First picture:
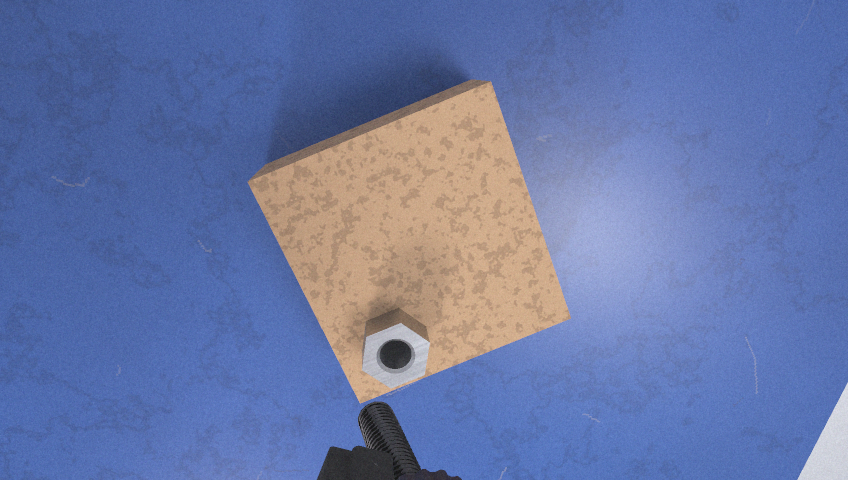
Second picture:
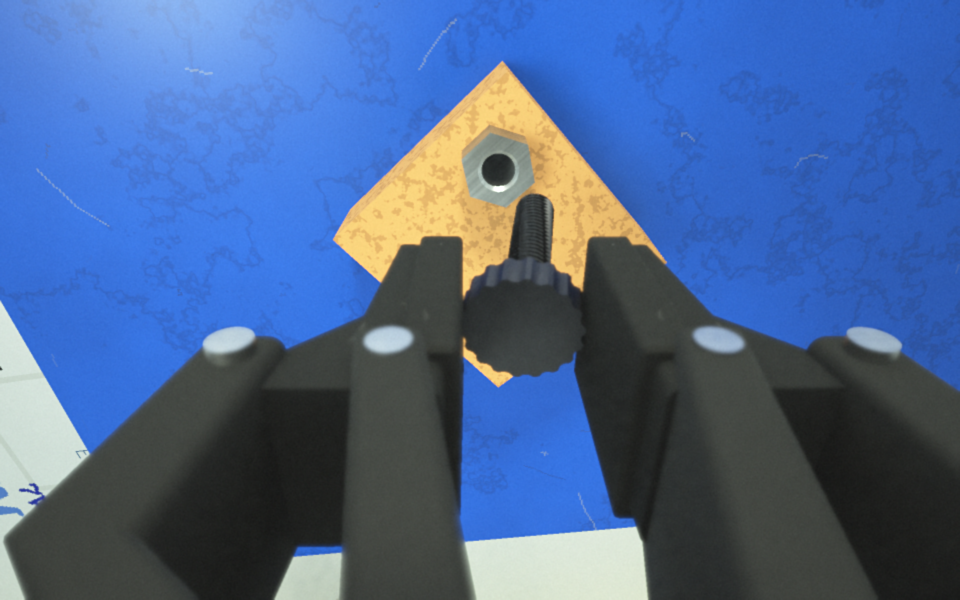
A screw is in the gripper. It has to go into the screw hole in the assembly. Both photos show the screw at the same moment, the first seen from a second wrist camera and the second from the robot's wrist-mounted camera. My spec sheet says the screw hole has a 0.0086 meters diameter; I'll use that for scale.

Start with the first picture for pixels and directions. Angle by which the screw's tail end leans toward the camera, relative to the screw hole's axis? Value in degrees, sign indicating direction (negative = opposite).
5
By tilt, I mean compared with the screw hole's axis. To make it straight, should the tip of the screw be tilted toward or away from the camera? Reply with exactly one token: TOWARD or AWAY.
TOWARD
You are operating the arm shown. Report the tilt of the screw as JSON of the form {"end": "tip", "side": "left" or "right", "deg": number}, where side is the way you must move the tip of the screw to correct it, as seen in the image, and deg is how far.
{"end": "tip", "side": "right", "deg": 11}
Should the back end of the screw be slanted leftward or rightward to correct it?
It should be slanted leftward.
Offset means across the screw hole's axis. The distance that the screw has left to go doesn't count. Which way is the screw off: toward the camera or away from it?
Toward the camera, 2.5 mm.
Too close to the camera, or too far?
Too close.
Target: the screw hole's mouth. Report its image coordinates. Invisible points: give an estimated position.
(395, 356)
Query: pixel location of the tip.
(375, 417)
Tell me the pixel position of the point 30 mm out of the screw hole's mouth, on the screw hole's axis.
(403, 424)
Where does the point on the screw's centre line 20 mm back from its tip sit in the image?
(398, 472)
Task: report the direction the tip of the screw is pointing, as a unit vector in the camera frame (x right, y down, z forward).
[-0.29, -0.20, 0.94]
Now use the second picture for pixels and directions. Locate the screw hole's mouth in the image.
(498, 171)
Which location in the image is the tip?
(535, 209)
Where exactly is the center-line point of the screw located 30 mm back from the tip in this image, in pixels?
(525, 294)
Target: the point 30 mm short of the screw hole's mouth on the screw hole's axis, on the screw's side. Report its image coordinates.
(504, 210)
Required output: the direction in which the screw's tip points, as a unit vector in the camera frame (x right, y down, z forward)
[0.13, -0.59, 0.80]
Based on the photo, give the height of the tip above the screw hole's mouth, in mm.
29.9 mm
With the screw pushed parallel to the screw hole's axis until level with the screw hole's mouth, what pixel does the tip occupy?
(523, 170)
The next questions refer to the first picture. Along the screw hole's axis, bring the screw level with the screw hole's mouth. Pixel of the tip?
(373, 350)
